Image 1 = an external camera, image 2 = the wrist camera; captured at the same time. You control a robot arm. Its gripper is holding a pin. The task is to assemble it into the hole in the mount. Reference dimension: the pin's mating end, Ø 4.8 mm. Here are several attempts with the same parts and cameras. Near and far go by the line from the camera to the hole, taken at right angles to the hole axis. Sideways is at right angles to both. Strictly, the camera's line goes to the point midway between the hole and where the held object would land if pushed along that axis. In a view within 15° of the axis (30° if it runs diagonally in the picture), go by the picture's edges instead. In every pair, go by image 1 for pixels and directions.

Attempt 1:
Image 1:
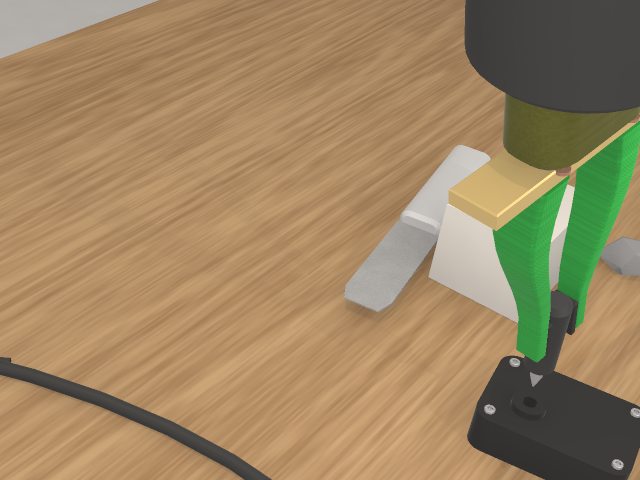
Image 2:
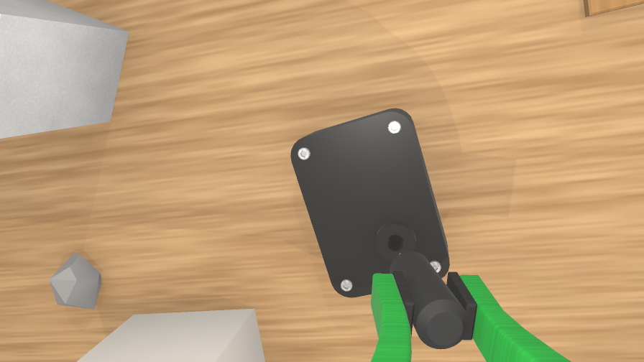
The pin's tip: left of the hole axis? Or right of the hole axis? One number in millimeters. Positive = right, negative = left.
-0.9
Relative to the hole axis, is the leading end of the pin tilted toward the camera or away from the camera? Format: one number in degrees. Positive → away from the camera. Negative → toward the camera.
14.2
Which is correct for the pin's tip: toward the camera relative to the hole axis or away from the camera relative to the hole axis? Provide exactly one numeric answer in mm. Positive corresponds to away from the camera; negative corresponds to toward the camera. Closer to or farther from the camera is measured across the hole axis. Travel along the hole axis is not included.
-2.0
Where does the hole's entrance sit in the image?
[529, 402]
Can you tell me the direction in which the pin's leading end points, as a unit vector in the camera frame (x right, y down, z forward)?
[-0.02, 0.67, 0.74]
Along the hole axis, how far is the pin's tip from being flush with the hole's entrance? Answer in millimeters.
9.8 mm

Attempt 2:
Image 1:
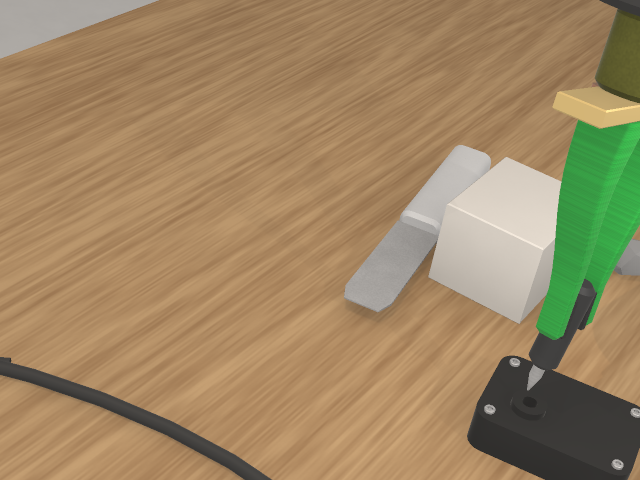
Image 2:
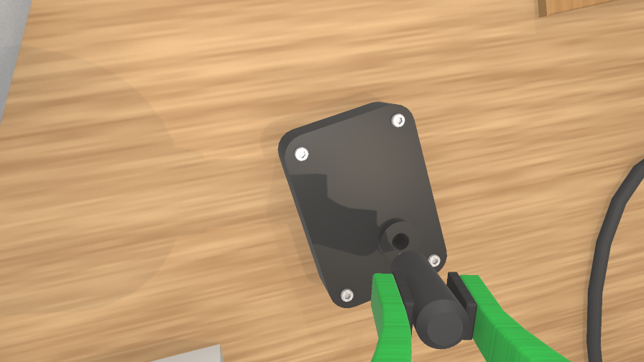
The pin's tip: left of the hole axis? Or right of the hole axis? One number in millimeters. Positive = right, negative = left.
-2.3
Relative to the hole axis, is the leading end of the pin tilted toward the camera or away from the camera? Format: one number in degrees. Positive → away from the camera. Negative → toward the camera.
-9.2
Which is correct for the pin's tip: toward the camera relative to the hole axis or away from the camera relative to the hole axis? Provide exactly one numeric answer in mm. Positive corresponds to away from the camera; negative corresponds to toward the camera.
2.4
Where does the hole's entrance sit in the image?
[529, 402]
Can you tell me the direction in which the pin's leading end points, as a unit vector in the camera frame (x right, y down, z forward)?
[-0.31, 0.83, 0.46]
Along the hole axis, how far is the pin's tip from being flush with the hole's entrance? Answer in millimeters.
3.3 mm

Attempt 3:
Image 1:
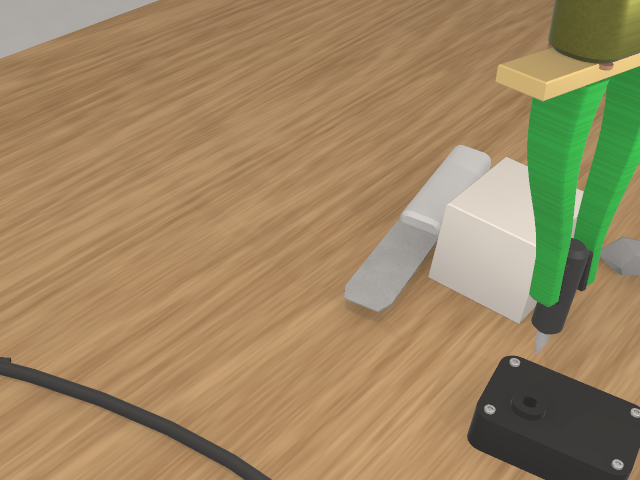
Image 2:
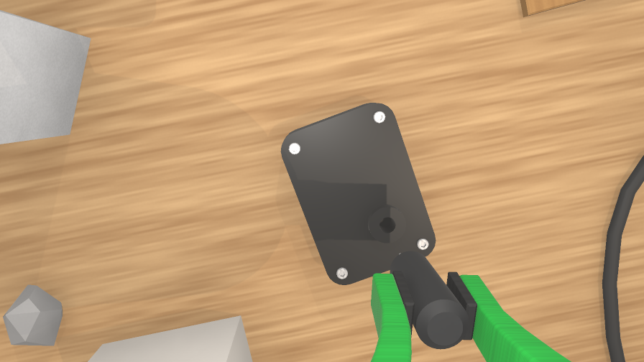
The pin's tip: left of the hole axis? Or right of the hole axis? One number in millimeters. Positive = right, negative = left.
-3.6
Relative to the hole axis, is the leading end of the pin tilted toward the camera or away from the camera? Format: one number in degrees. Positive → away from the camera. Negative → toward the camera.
0.0
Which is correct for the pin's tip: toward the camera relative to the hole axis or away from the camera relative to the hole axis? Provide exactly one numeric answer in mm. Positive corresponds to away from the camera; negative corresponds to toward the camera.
1.1
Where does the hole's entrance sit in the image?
[529, 402]
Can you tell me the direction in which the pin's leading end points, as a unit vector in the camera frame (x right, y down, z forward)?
[-0.15, 0.81, 0.57]
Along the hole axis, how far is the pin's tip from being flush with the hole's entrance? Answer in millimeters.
22.3 mm

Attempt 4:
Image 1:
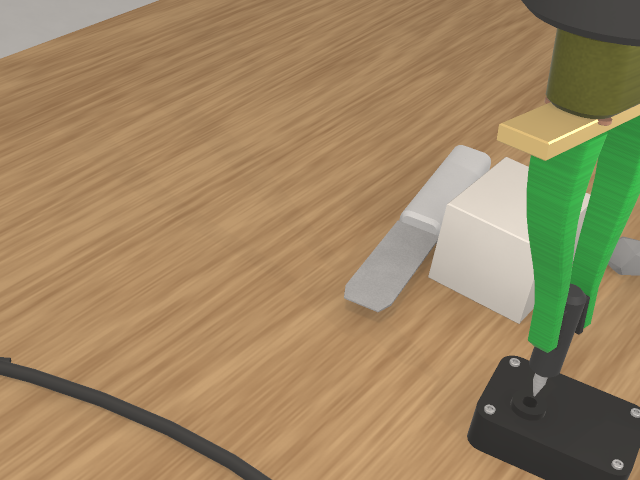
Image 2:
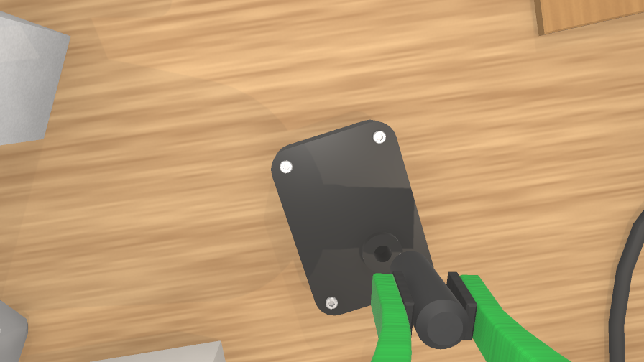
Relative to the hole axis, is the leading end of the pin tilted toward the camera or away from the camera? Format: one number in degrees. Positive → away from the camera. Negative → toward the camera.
0.0
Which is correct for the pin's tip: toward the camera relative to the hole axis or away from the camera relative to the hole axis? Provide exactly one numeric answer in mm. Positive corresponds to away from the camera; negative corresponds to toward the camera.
-4.9
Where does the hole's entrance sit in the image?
[529, 402]
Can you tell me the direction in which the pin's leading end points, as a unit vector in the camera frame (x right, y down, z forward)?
[-0.15, 0.81, 0.57]
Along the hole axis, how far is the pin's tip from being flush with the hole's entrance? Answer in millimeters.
7.9 mm

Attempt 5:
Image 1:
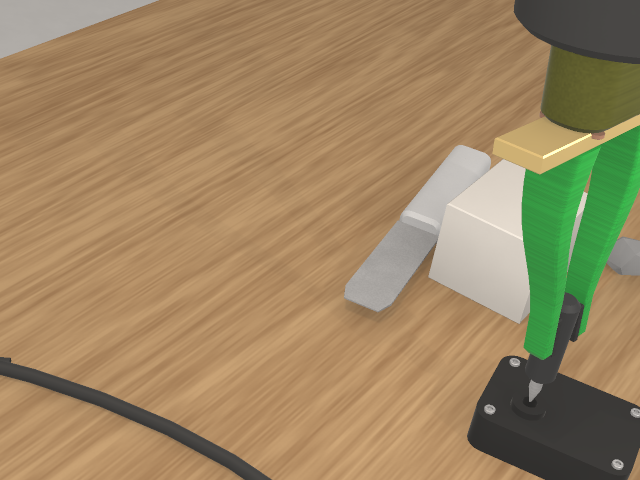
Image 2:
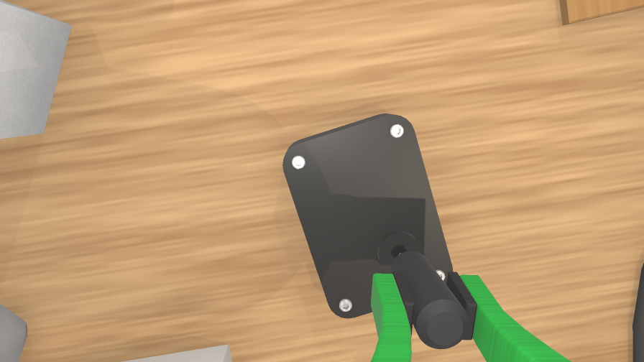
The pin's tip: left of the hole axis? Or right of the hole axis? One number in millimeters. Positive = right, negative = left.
0.0
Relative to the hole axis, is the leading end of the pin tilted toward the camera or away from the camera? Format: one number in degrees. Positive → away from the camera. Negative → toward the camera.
0.0
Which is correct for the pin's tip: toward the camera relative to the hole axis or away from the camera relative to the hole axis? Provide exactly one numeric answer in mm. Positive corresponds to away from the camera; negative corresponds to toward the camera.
0.0
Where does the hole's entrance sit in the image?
[529, 402]
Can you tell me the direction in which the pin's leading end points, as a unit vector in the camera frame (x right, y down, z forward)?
[-0.15, 0.81, 0.57]
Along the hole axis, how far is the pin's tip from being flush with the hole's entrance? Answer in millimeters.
0.3 mm

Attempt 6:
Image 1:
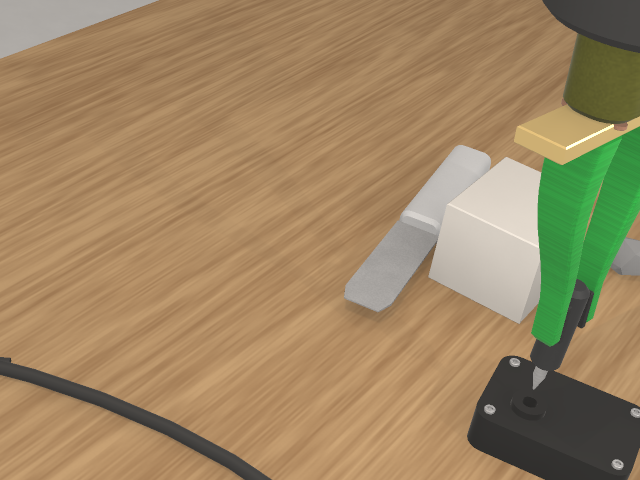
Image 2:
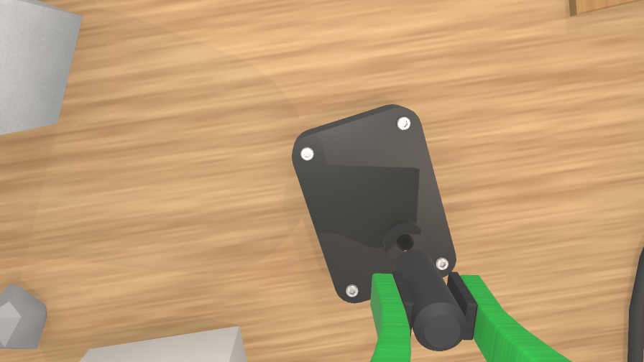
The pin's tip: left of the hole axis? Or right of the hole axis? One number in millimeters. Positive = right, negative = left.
-0.3
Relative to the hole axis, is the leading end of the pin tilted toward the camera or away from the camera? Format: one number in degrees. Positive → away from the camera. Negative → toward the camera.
-1.5
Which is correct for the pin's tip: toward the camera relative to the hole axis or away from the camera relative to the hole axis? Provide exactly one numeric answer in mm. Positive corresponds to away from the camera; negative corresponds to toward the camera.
1.2
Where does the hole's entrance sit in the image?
[529, 402]
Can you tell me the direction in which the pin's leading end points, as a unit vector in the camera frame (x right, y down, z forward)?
[-0.19, 0.81, 0.56]
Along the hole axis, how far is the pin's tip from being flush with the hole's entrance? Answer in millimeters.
5.8 mm
